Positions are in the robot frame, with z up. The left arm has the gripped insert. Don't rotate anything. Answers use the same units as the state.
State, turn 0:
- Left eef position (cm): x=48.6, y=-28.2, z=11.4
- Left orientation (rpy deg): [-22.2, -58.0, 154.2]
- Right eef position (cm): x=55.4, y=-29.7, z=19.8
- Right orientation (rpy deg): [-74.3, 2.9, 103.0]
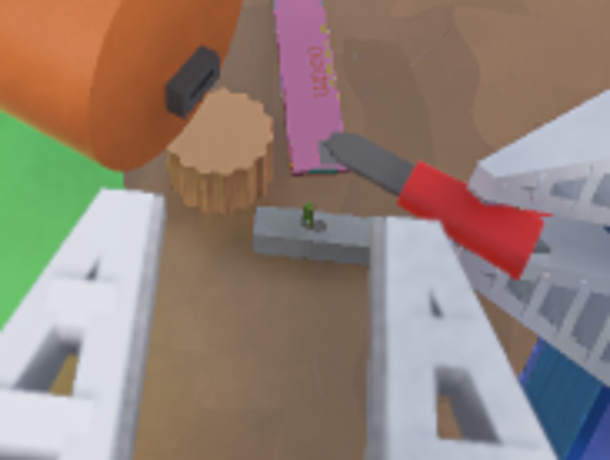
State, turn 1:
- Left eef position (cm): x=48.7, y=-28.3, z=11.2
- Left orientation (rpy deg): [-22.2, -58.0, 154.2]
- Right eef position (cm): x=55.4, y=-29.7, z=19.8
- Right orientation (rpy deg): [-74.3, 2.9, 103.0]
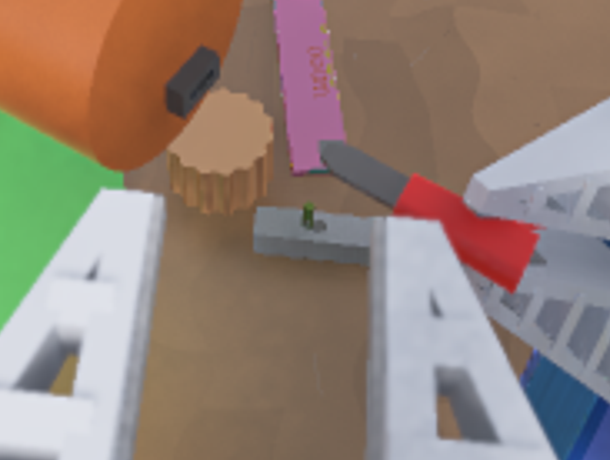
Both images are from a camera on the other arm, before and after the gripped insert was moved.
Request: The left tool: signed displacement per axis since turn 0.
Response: x=0.1, y=-0.1, z=-0.2

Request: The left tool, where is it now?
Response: x=48.7, y=-28.3, z=11.2
